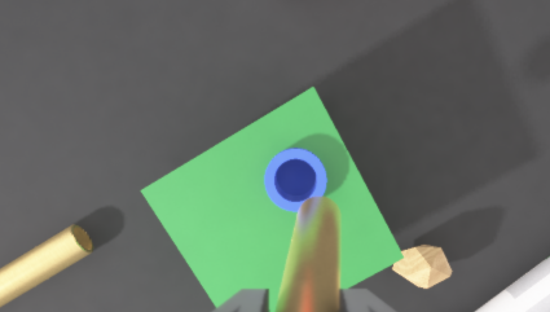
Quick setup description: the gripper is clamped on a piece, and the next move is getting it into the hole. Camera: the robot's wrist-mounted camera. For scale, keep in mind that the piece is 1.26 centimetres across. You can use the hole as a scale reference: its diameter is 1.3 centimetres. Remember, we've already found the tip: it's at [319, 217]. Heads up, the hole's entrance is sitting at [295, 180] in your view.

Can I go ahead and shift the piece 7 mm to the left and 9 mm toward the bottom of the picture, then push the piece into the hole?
No. That move goes the wrong way. Tilt the piece's tail end 4° to the right and 9° toward the top of the picture, pivoting on its tip. Move the piece 7 mm to the left and 9 mm toward the top of the picture. Then slide it straight in.

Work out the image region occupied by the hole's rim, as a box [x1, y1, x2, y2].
[274, 158, 316, 201]

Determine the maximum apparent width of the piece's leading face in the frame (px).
44

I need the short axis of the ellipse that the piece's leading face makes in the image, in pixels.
41

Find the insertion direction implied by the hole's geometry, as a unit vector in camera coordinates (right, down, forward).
[0.00, -0.29, 0.96]

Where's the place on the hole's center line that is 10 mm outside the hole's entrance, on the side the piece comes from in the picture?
[295, 184]

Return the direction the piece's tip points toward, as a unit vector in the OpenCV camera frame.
[0.06, -0.44, 0.90]

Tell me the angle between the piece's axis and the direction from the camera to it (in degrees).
19

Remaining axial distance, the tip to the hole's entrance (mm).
Can't tell exactly when looking along the axis: roughly 2 to 21 mm. A side view would help.

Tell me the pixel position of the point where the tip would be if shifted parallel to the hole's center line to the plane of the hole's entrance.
[318, 210]

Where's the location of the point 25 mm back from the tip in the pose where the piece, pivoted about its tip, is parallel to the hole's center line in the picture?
[321, 234]
